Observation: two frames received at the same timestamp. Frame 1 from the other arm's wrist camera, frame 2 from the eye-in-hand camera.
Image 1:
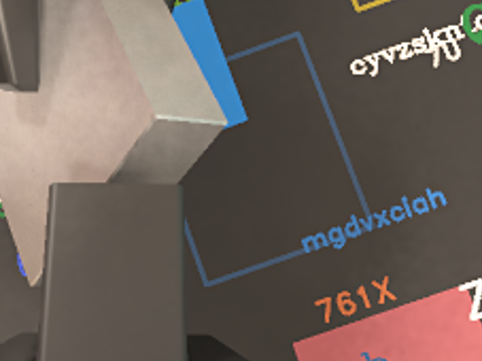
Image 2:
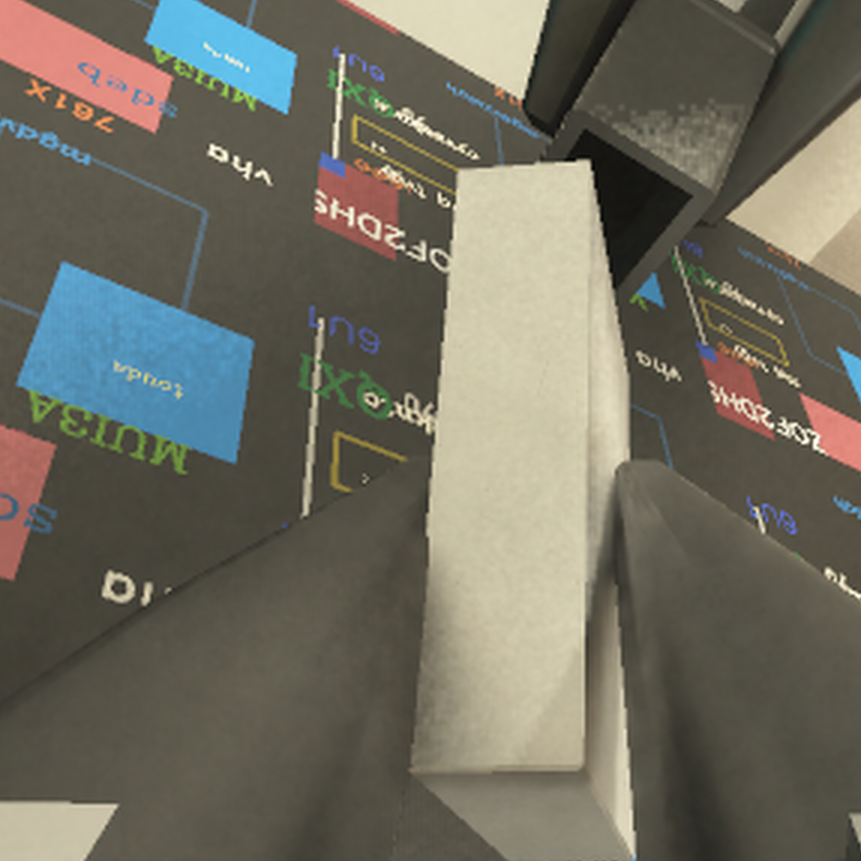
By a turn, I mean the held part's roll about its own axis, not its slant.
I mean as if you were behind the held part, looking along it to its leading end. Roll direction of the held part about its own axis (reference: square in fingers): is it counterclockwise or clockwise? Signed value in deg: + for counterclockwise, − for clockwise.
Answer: 8
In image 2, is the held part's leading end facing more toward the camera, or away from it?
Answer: Away
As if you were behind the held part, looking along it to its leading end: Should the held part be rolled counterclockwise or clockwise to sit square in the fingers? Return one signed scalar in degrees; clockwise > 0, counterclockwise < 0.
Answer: 8
